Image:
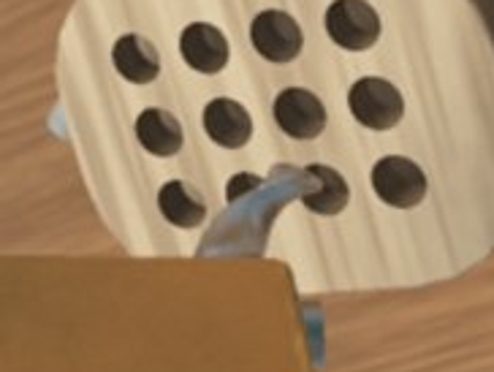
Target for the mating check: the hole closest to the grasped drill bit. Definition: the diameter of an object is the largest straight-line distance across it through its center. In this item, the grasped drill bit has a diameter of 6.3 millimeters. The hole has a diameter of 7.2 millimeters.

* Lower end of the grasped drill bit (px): (296, 176)
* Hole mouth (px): (375, 103)
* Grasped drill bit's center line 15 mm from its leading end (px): (232, 244)
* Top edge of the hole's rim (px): (377, 76)
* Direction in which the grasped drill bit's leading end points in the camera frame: [0.52, -0.32, 0.79]
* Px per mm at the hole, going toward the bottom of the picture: 7.6
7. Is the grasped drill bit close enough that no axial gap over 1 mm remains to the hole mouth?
No
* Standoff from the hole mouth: 25.6 mm
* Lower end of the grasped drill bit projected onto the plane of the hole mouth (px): (374, 90)
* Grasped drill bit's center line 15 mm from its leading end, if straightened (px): (240, 238)
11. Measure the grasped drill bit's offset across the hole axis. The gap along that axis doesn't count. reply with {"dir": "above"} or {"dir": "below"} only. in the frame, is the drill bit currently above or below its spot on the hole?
{"dir": "above"}
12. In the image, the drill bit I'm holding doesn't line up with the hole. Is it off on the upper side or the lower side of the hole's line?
upper
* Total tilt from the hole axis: 5 degrees
